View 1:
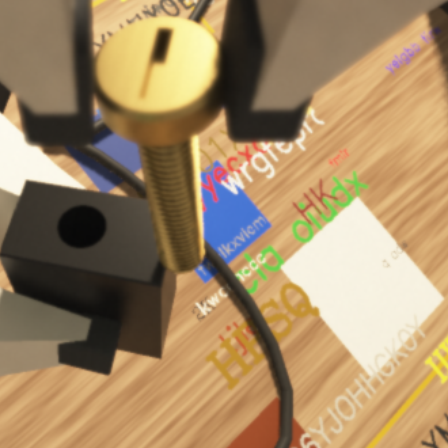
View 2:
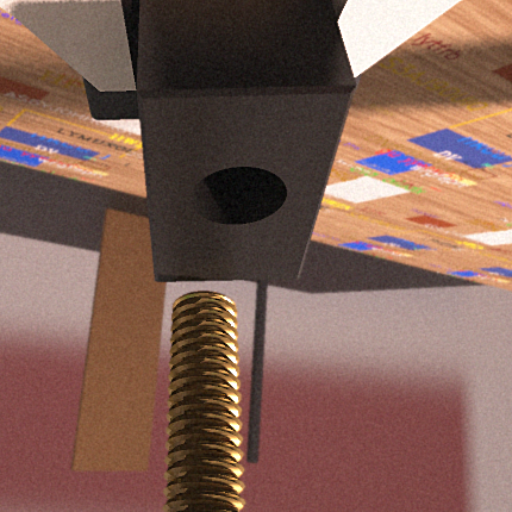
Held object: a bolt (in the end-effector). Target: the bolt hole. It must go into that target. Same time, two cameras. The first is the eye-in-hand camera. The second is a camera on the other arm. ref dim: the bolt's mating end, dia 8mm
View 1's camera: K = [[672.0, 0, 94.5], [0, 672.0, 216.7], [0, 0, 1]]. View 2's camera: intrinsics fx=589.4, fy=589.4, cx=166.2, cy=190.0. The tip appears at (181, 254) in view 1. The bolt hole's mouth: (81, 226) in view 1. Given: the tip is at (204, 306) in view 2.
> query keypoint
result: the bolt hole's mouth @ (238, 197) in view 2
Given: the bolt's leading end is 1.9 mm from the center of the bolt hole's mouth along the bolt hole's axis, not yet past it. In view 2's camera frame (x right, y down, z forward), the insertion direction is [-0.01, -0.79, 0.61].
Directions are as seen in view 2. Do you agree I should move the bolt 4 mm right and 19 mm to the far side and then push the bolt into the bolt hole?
No. That move goes the wrong way. Tilt the bolt's tail end 2° right and 4° to the far side, pivoting on its tip. Shift the bolt 4 mm right and 19 mm to the near side. Then guide it straight in.
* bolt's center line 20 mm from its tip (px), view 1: (174, 196)
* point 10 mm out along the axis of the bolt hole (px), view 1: (76, 197)
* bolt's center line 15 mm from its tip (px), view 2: (204, 434)
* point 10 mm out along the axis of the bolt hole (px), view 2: (248, 290)
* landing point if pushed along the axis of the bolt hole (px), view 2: (203, 292)
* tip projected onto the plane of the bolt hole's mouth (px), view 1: (181, 259)
